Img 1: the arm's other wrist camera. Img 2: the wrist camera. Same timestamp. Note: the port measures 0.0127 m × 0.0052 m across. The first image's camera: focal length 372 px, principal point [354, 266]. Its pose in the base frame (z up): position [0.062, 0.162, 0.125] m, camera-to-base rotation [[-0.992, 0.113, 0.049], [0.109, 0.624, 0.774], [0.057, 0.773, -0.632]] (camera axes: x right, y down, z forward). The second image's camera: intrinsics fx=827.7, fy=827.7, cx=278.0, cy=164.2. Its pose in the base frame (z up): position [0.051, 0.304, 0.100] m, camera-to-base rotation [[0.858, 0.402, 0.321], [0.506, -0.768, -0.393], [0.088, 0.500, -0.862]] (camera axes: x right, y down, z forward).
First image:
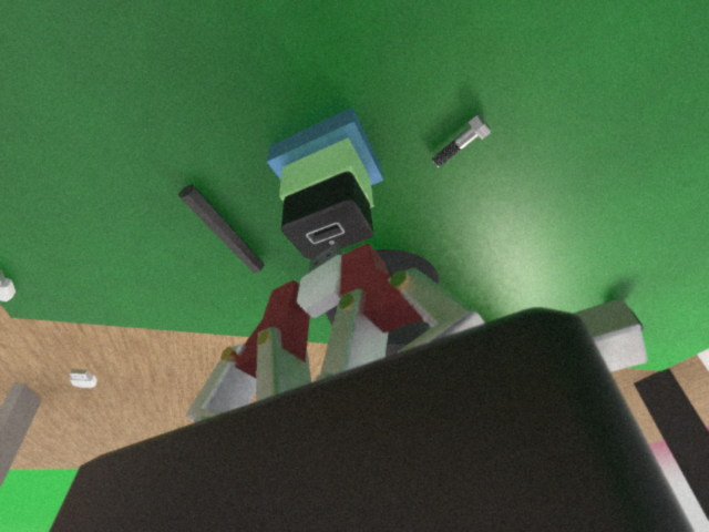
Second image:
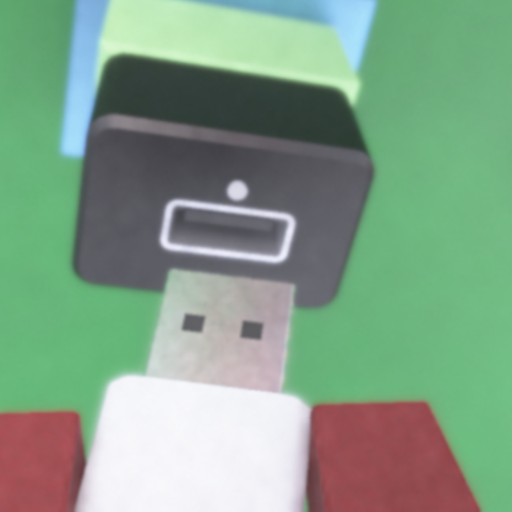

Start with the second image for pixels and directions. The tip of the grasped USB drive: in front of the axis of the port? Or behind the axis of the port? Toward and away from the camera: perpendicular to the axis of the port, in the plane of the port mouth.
In front

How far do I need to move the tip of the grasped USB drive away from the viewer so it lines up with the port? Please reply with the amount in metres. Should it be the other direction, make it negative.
+0.0008

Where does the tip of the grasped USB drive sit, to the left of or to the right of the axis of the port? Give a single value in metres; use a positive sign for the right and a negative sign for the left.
+0.0001

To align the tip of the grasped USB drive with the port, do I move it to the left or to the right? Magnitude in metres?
0.0001 m left

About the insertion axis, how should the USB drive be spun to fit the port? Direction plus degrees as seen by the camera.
CW 9°

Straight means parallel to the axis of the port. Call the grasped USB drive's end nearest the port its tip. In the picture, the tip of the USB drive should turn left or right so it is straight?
left

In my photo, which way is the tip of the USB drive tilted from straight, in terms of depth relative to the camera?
Toward the camera

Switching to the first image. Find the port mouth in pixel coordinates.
[325, 233]

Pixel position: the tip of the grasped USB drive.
[326, 255]

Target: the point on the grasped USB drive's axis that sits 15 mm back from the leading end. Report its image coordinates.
[325, 278]

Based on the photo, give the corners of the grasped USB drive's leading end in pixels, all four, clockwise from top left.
[309, 260], [336, 242], [344, 251], [317, 268]

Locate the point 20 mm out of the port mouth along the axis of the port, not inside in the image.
[325, 275]

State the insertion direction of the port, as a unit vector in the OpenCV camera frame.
[-0.06, -0.77, 0.63]

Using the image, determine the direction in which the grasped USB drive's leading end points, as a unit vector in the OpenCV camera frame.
[-0.03, -0.50, 0.86]

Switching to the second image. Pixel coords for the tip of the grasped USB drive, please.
[232, 288]

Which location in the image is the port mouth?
[228, 231]

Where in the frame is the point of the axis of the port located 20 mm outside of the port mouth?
[236, 362]

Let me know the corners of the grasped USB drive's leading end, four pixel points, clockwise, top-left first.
[169, 266], [295, 282], [292, 308], [171, 293]

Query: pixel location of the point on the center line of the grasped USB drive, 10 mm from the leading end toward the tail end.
[215, 382]

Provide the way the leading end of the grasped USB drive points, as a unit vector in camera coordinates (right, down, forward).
[0.11, -0.73, 0.67]

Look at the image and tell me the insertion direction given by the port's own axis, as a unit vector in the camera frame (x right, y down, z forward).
[-0.09, -0.50, 0.86]

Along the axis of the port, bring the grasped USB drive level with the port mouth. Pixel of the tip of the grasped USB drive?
[228, 225]

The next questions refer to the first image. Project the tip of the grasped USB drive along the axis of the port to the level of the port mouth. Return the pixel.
[326, 234]
